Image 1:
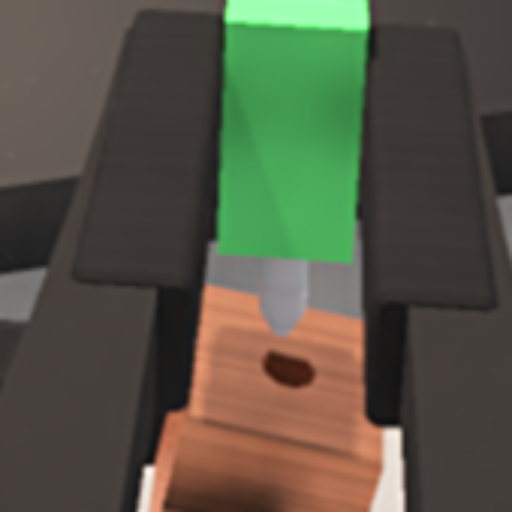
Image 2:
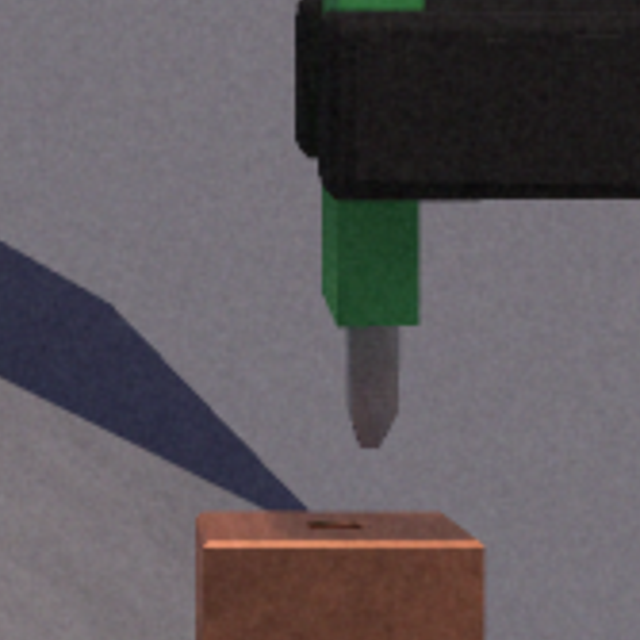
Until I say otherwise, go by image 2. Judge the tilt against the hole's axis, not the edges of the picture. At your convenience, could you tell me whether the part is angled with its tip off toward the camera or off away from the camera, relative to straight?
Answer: Away
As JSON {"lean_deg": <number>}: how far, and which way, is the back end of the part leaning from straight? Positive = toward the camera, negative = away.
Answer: {"lean_deg": 11}
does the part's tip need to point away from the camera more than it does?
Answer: no
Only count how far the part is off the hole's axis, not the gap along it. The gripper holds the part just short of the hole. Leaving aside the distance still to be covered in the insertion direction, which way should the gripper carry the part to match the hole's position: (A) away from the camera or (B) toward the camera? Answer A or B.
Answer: A
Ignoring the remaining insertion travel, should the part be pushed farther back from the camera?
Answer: Yes.
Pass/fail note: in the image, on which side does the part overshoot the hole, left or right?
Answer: Right
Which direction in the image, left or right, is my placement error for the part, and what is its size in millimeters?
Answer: Right, 2 mm
